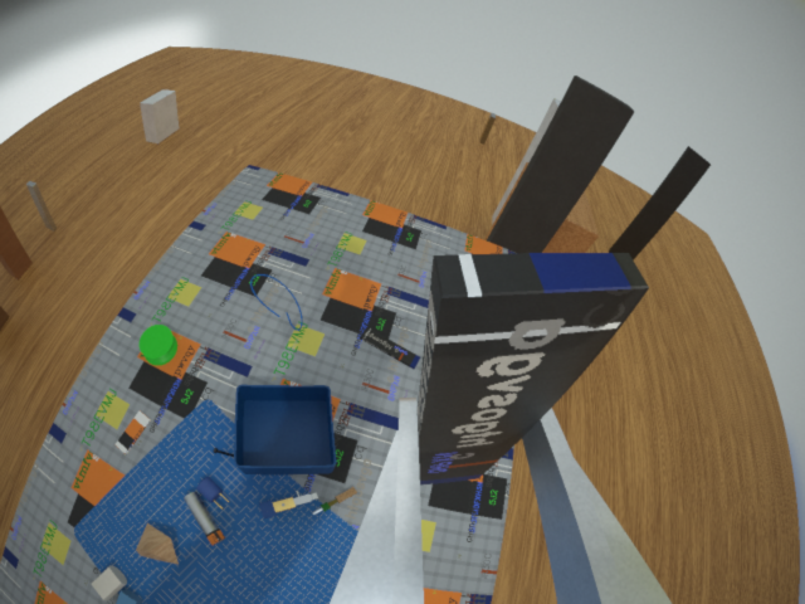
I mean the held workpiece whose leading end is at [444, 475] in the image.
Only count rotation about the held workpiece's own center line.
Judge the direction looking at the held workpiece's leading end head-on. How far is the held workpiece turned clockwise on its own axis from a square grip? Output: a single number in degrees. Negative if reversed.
4
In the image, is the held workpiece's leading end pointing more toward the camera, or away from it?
Away
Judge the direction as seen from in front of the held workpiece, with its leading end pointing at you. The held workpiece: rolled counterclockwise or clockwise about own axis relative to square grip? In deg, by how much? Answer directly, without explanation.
Clockwise, 4°
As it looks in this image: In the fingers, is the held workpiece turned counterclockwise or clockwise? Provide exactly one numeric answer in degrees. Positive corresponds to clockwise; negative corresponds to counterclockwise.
-4
